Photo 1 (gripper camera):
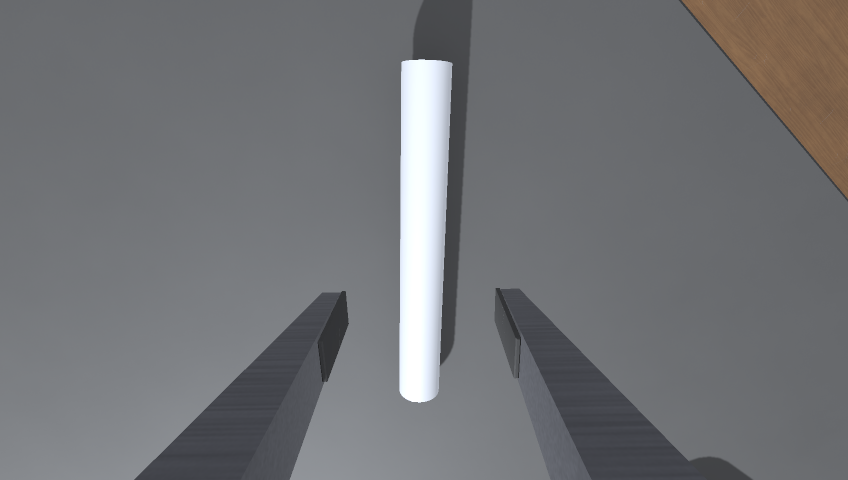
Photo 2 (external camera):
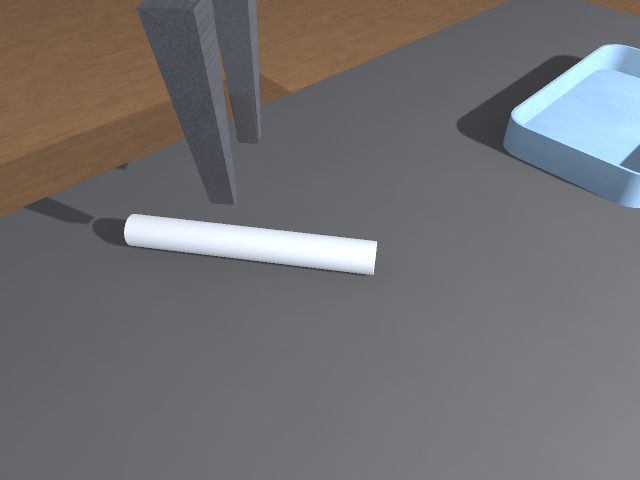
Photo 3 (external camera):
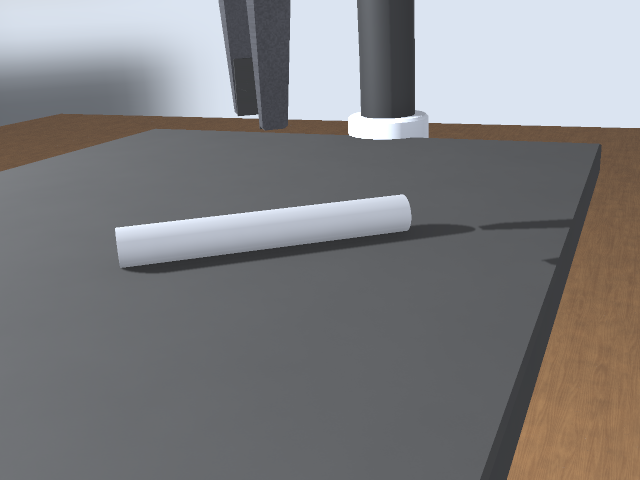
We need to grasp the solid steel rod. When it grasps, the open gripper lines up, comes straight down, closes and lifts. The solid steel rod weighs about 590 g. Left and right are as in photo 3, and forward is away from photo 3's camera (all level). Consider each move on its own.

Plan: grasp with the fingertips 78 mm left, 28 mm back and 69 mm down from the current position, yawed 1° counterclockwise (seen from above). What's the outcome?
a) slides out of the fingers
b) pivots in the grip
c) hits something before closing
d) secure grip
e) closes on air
b

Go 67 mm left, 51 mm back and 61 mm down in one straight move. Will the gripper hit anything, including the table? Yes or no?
Yes

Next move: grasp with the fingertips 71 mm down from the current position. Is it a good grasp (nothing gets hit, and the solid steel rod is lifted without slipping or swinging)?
Yes.

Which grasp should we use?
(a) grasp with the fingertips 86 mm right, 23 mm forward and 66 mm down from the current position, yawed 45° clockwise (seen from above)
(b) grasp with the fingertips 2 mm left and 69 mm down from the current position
(b)

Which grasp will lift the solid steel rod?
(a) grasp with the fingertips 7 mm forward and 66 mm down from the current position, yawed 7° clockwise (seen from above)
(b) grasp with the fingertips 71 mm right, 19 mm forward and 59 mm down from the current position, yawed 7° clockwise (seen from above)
(a)

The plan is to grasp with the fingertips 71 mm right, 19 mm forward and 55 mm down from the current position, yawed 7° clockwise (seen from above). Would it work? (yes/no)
no

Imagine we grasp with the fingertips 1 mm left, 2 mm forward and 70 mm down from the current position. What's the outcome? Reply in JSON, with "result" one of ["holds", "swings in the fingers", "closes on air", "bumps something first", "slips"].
{"result": "holds"}
